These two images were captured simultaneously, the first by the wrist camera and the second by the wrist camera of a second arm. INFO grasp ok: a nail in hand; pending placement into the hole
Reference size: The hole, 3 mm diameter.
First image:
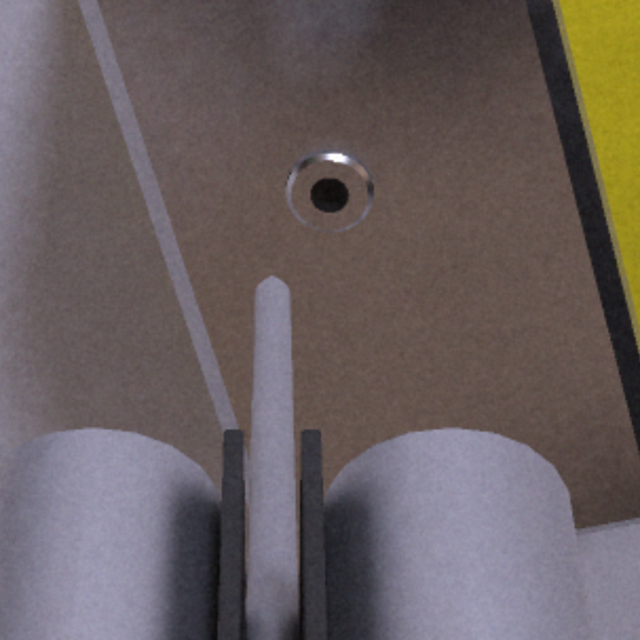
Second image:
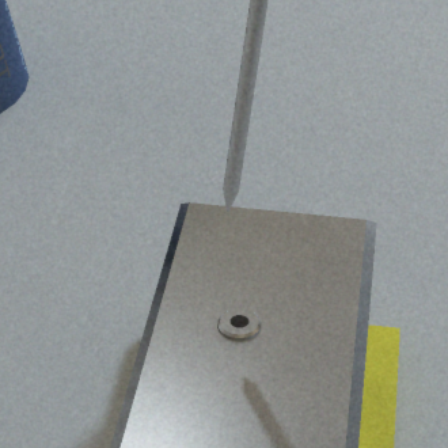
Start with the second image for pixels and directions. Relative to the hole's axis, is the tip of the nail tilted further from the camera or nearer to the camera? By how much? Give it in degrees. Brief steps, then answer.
Tip at (227, 211)
20 mm back along its center line: (246, 84)
If it were straight, that would be at (228, 90)
The difference has a component of 8.2 px further from the camera
At about 3.87 px/mm, that's 8.2 / 3.87 = 2.1 mm
Its rear end leans asin(2.1 / 20) = 6° that way, so its tip points nearer to the camera
=> 6 degrees nearer
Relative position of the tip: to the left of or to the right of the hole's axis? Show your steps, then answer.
Tip at (227, 211), hole at (239, 321)
Gap along the axis ≈ 18.6 mm
Pushed straight in, it lands at (227, 307)
Its miss has a component of 12.1 px to the left
Scale that way ≈ 6.41 px/mm
Offset = 12.1 / 6.41 = 1.9 mm
=> left
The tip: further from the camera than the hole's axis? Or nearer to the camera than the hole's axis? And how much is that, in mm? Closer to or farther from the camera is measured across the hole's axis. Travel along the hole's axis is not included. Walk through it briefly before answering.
The second image: tip at (227, 211), hole at (239, 321)
The first image: tip at (272, 277), hole at (329, 195)
Let g be the gap along the axis, d the offset away from the second image's camera, and s the offset to the right in the second image
s ≈ -1.9 mm
In the second image it looks 16.1 mm out along the axis: 0.75 g + 0.67 d = 16.1
In the first image it looks 6.0 mm out along the axis: 0.42 g - 0.8 d - 0.43 s = 6.0
Solving: g = 18.6 mm, d = 3.3 mm
=> 3.3 mm further
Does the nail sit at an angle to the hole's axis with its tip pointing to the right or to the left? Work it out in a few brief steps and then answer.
Tip at (227, 211)
20 mm back along its center line: (246, 84)
If it were straight, that would be at (228, 90)
The difference has a component of 18.5 px to the right
At about 7.42 px/mm, that's 18.5 / 7.42 = 2.5 mm
Its rear end leans asin(2.5 / 20) = 7° that way, so its tip points to the left
=> left
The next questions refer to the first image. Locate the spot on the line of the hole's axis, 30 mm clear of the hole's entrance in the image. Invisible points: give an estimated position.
(307, 395)
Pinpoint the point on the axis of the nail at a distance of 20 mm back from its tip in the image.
(272, 390)
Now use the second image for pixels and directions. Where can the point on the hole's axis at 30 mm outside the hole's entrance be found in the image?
(241, 158)
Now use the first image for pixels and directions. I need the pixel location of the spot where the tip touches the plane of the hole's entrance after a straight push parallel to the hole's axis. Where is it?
(290, 167)
